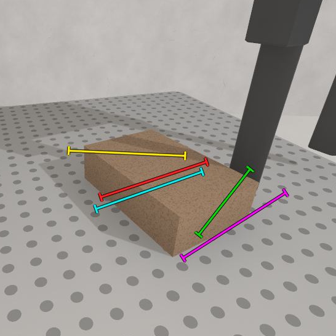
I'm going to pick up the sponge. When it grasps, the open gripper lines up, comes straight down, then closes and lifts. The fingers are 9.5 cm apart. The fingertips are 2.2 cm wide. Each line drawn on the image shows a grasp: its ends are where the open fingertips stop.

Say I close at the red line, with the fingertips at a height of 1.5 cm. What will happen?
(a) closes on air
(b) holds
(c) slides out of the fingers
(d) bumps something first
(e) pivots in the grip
b
